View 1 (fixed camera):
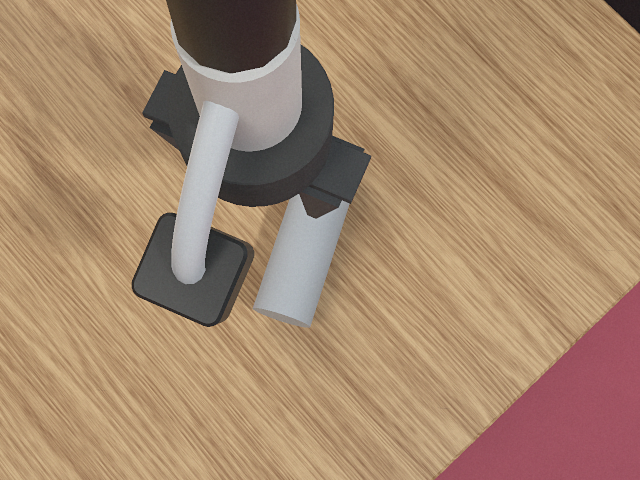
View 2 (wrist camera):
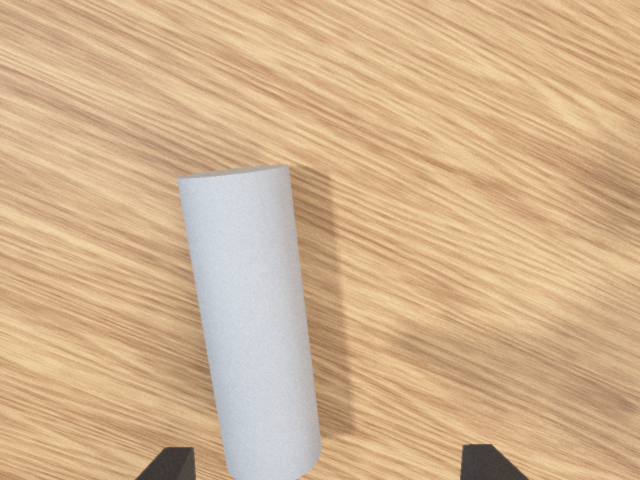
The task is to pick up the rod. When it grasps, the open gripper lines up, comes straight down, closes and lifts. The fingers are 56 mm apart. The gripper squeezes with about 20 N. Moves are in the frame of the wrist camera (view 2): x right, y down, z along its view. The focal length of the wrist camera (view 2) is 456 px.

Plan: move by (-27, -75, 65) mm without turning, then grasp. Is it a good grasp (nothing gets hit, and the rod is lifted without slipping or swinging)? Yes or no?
Yes

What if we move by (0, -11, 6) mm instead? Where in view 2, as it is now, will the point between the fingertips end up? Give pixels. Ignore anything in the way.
(328, 403)

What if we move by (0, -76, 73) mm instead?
(326, 162)

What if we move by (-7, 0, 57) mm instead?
(304, 381)

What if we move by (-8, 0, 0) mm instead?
(290, 465)
